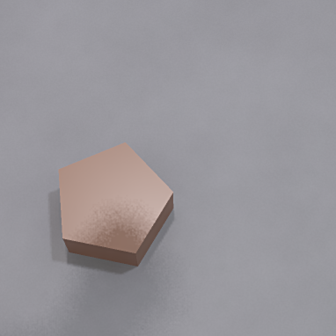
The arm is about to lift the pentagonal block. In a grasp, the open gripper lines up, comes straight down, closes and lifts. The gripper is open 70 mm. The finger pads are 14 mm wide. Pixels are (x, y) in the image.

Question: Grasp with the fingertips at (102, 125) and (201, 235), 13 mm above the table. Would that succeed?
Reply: Yes
